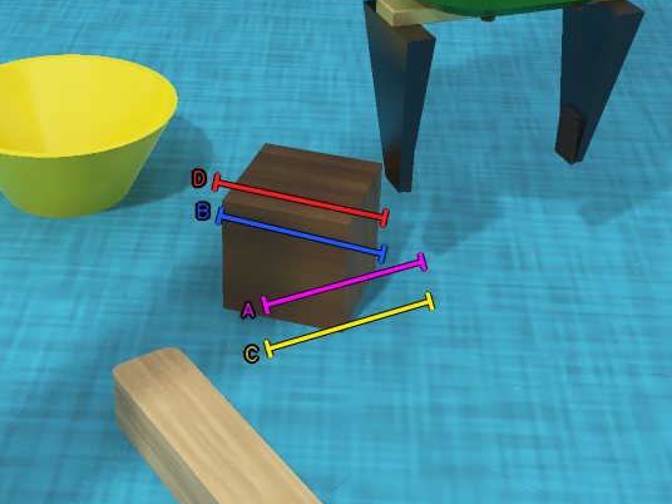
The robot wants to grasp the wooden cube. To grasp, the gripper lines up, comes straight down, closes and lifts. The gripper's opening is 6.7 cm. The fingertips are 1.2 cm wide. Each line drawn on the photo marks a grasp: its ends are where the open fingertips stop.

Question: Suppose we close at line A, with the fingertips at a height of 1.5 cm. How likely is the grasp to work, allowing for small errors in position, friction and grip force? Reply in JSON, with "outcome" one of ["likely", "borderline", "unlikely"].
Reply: {"outcome": "unlikely"}
